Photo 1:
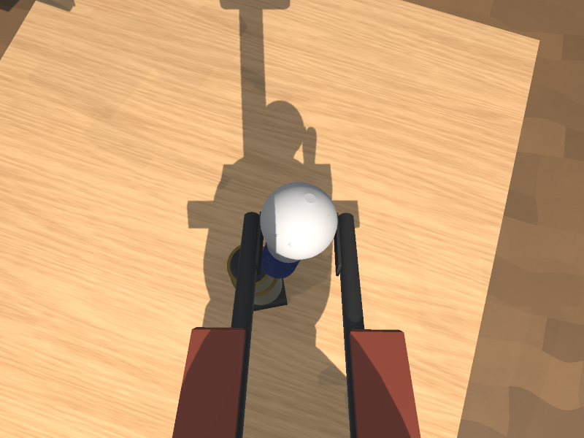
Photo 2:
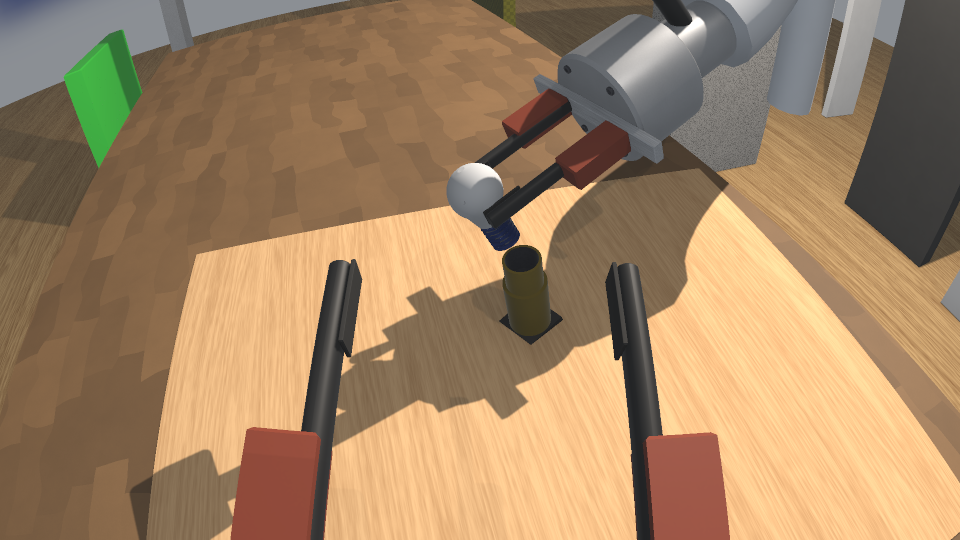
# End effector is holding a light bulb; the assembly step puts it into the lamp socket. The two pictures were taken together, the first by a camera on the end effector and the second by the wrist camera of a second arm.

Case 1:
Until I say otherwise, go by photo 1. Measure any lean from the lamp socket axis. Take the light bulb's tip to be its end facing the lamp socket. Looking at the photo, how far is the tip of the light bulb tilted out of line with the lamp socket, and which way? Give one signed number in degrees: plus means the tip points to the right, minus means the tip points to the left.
-16°
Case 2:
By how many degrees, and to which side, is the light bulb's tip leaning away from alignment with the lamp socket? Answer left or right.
16 degrees, left
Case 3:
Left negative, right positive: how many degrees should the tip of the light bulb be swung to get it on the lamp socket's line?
16°
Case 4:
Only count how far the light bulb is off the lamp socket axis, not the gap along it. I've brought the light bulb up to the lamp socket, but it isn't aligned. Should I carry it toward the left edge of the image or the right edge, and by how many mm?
The left edge, 13.4 mm
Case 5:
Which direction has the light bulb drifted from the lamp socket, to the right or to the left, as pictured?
It has drifted to the right.
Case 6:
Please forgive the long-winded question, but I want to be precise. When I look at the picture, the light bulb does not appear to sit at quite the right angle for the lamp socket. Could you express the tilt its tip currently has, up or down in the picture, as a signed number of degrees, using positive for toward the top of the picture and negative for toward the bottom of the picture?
-13°
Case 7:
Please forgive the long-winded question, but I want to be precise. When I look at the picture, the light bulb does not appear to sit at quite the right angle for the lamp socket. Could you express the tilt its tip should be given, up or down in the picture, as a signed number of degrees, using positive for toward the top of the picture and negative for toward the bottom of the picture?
+13°
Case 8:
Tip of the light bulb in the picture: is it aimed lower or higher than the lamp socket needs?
lower
